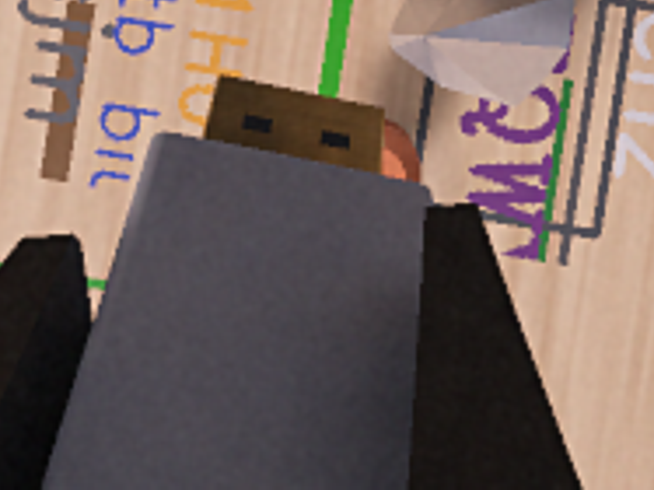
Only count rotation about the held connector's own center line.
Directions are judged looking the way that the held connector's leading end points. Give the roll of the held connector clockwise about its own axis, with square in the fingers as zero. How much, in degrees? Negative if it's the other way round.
19
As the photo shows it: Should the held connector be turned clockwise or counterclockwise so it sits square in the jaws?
Counterclockwise
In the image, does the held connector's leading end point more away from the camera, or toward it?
Away
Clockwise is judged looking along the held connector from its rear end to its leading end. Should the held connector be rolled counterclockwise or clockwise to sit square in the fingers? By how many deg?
Counterclockwise, 19°
